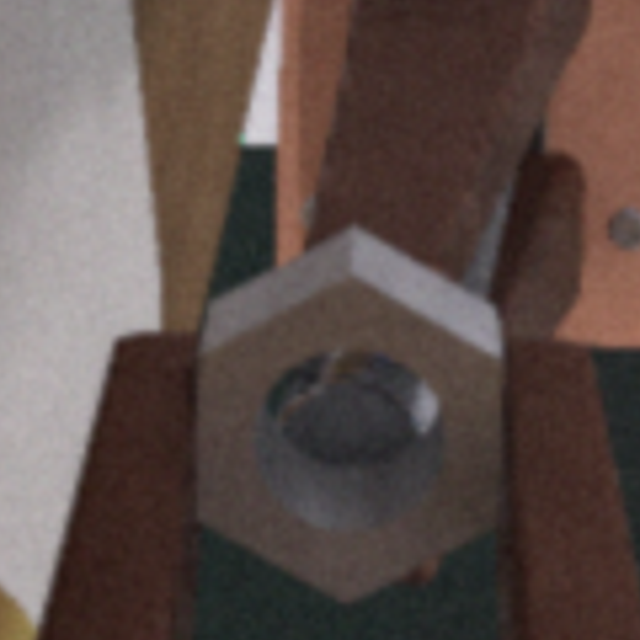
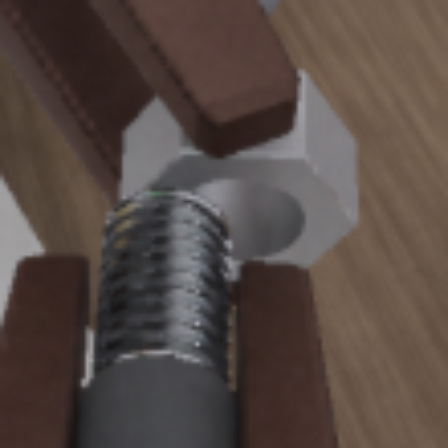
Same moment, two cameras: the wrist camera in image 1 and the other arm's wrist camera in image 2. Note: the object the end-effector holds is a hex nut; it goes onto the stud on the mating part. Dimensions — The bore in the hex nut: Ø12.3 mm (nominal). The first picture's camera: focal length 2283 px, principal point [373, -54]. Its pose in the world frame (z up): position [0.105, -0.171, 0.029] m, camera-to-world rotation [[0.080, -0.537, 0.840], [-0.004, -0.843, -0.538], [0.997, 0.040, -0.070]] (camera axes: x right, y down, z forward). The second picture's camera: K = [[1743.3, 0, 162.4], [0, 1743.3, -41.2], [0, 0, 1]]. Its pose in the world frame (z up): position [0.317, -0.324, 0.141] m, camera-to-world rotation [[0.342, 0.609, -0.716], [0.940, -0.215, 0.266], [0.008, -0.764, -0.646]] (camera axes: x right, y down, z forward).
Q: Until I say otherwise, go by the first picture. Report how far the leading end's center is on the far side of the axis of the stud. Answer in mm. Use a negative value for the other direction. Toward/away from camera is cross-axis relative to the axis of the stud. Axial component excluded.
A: -6.3

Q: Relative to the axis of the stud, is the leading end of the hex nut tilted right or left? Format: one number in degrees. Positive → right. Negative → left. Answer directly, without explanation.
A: -7

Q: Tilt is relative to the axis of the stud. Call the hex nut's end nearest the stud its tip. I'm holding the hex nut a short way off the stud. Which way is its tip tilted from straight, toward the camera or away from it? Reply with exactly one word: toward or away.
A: away

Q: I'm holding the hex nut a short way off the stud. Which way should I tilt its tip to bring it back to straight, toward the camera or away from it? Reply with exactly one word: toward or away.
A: toward
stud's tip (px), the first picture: [348, 465]
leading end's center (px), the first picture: [351, 382]
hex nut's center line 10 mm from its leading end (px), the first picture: [349, 440]
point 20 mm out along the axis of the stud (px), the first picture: [304, 597]
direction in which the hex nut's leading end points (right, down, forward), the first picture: [0.00, -0.18, 0.98]
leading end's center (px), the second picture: [238, 220]
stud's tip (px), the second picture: [167, 230]
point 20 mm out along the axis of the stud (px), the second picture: [174, 85]
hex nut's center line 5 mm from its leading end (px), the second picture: [239, 178]
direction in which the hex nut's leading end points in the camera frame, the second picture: [-0.04, 0.70, -0.71]
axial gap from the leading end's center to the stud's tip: 1.3 mm
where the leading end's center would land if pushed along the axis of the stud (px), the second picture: [238, 231]
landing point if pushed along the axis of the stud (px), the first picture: [354, 375]
